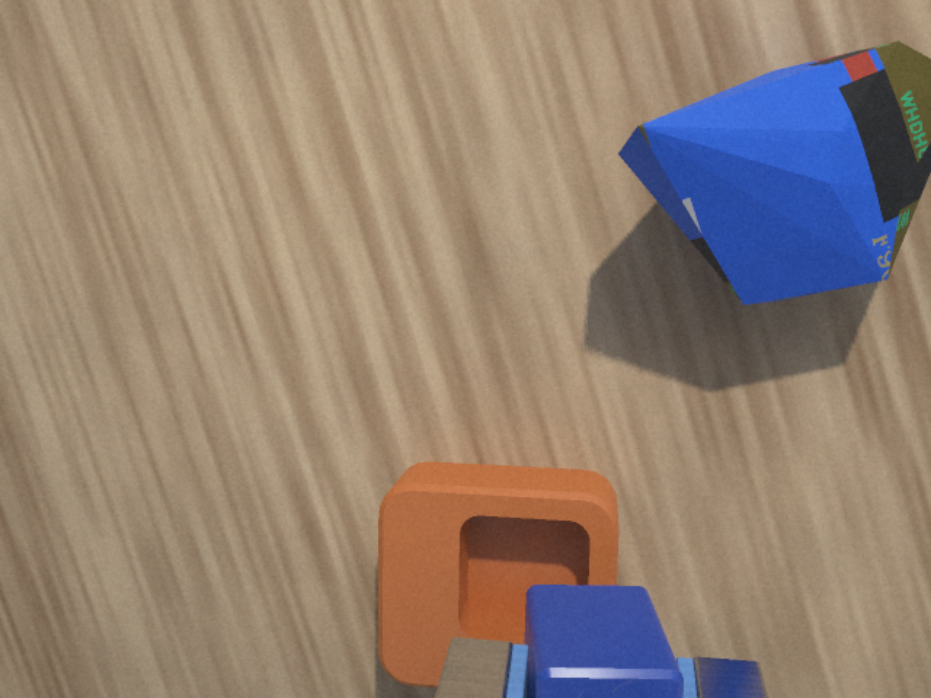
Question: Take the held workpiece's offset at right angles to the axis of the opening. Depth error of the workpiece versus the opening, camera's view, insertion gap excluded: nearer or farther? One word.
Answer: farther
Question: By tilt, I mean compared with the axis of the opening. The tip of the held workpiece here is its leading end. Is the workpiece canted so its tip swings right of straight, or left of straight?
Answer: Left
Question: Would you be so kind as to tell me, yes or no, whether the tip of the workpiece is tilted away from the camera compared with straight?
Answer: No
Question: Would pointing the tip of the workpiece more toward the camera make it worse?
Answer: Yes
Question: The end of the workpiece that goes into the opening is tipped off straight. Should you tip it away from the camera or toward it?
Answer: away
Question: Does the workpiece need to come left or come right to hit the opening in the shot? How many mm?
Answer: Left, 12 mm
